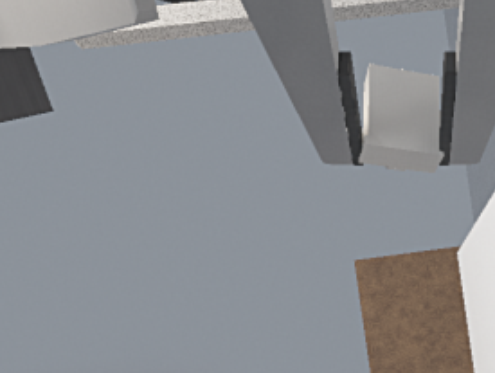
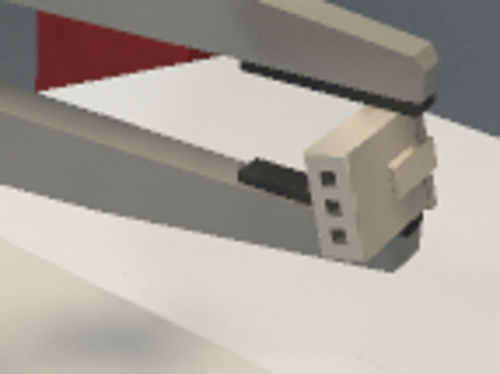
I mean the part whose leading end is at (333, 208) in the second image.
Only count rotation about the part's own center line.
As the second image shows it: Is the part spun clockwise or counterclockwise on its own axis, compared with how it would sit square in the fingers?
counterclockwise
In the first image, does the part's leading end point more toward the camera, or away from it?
away
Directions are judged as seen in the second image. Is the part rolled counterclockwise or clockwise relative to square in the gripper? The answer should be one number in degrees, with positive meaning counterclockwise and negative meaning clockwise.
+14
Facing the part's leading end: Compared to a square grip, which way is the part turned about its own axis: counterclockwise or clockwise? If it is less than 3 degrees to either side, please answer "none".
counterclockwise
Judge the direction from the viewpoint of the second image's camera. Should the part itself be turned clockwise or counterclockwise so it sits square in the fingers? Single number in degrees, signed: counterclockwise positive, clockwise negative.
-14
